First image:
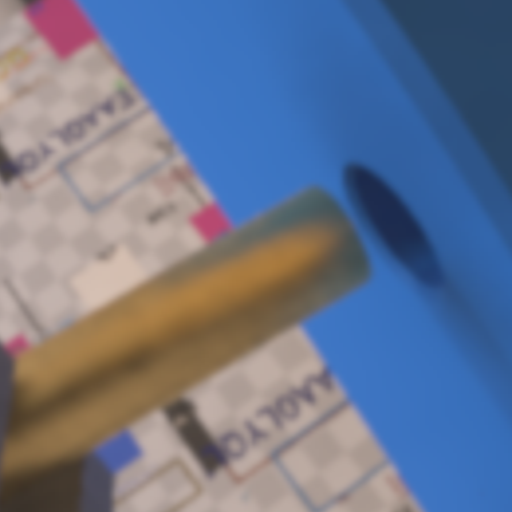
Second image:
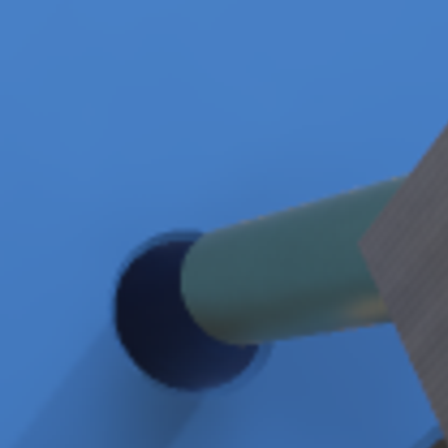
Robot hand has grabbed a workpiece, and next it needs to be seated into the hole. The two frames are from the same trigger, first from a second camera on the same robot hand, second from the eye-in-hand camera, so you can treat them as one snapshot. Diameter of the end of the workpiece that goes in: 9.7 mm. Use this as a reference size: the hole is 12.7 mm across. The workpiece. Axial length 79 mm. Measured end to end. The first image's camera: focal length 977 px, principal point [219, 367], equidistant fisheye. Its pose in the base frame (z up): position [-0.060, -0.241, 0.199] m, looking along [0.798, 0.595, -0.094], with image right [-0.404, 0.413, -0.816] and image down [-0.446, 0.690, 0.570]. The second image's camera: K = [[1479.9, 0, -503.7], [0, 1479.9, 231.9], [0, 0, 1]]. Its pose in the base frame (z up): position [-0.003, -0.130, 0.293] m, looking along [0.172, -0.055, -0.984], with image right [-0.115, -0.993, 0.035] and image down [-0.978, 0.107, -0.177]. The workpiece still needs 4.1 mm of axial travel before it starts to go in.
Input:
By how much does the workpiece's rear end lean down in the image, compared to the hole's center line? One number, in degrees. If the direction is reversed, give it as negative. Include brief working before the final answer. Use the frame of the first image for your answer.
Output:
Tip at [337, 235]
20 mm back along its center line: [135, 354]
If it were straight, that would be at [143, 369]
The difference has a component of 16.3 px up in the image
At about 12.21 px/mm, that's 16.3 / 12.21 = 1.3 mm
Its rear end leans asin(1.3 / 20) = 4° that way, so its tip points down in the image
Answer: -4

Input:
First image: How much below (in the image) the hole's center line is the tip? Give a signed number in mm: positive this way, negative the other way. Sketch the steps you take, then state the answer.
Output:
Tip at [337, 235], hole at [392, 232]
Gap along the axis ≈ 4.1 mm
Pushed straight in, it lands at [375, 209]
Its miss has a component of 28.7 px up in the image
Scale that way ≈ 11.62 px/mm
Offset = 28.7 / 11.62 = 2.5 mm
Answer: -2.5

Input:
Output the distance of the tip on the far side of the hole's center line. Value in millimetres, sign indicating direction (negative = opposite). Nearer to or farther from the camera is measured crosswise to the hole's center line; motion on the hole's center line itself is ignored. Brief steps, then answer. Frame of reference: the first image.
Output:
The first image: tip at [337, 235], hole at [392, 232]
The second image: tip at [237, 286], hole at [192, 314]
Let g be the gap along the axis, d the offset away from the first image's camera, and s the offset downward in the first image
s ≈ -2.5 mm
In the first image it looks 3.9 mm out along the axis: 0.95 g + 0.31 d = 3.9
In the second image it looks -1.3 mm across the axis (down is positive): -0.88 d + 0.47 s = -1.3
Solving: g = 4.1 mm, d = 0.1 mm
Answer: 0.1

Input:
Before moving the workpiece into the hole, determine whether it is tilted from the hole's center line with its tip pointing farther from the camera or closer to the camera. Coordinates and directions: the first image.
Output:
farther
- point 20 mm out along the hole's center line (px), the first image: [201, 365]
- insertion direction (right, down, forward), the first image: [0.82, -0.57, 0.09]
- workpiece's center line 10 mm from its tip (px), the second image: [320, 267]
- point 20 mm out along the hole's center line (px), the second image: [335, 279]
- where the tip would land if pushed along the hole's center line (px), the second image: [211, 292]

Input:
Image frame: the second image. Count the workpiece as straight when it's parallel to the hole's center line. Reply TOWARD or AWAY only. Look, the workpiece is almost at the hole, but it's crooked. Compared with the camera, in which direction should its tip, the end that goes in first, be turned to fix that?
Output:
AWAY

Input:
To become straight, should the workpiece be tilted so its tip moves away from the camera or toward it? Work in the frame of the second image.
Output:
It should be tilted so its tip moves away from the camera.

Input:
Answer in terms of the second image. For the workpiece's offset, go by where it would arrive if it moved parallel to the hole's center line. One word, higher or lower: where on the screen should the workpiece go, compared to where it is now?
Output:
lower

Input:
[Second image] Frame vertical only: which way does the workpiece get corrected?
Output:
Toward the bottom
